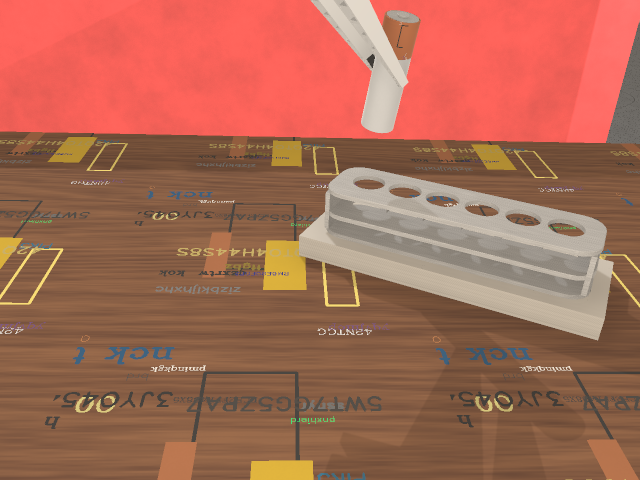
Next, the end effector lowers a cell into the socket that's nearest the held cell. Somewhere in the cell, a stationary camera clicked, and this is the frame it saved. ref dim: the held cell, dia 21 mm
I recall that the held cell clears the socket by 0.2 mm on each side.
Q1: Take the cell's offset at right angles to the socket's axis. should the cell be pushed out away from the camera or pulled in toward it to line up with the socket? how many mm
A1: pulled in toward the camera, 5.6 mm
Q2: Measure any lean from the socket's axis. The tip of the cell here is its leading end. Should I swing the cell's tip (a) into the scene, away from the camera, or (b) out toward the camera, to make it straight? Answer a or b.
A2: b
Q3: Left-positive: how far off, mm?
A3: -2.1 mm
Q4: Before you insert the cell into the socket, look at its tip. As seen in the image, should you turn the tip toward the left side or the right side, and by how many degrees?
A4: The right side, 8 degrees
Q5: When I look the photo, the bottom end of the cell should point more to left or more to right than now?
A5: right
